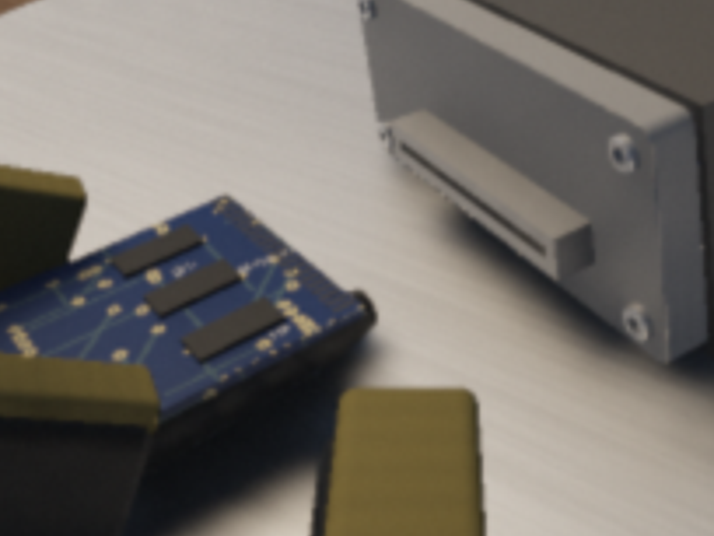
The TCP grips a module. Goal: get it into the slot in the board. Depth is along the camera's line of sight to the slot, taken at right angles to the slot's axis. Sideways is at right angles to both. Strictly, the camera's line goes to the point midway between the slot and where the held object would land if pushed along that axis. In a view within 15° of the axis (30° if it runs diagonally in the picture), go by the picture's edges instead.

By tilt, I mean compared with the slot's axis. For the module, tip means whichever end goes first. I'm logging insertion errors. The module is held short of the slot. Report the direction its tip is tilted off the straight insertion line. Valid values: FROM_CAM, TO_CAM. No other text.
FROM_CAM

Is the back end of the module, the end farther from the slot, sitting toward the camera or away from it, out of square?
Toward the camera

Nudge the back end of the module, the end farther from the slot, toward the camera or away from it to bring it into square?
Away from it

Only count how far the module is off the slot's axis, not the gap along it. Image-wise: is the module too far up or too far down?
Too far up

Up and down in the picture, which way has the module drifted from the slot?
Up

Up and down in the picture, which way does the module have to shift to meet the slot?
Down

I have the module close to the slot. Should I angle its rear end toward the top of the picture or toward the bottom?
Top

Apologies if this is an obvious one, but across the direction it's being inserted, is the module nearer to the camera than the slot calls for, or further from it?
further
